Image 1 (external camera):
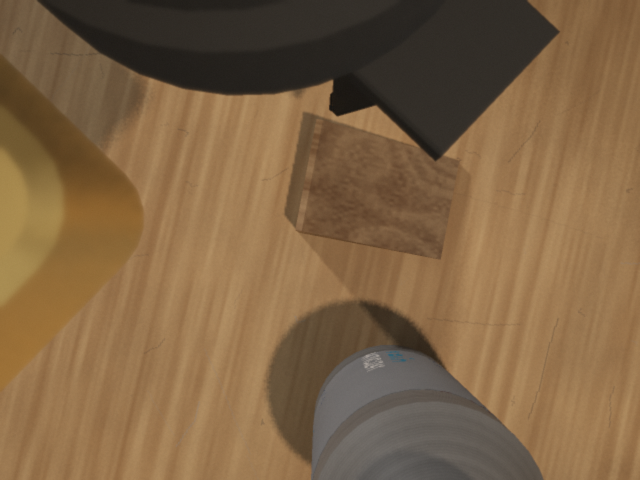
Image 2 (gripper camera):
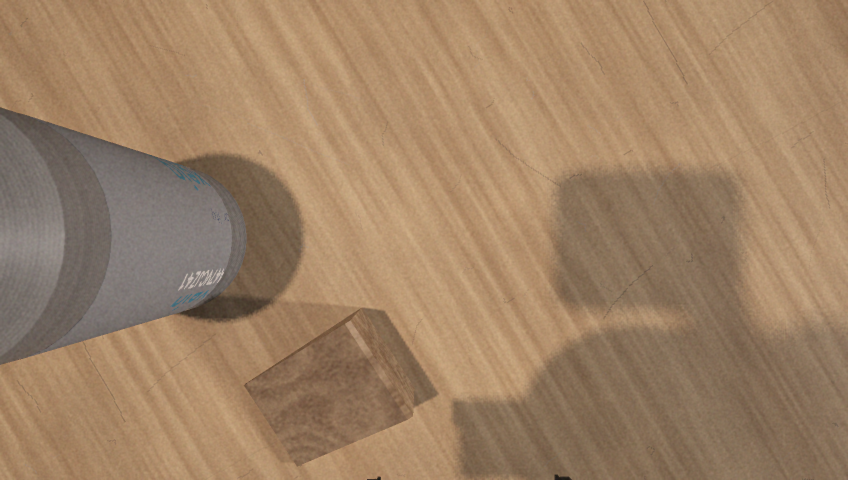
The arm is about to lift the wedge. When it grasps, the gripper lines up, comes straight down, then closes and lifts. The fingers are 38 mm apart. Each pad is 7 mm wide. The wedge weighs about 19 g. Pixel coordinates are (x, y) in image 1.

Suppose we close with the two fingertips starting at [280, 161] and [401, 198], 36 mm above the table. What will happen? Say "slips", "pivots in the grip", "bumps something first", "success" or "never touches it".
never touches it
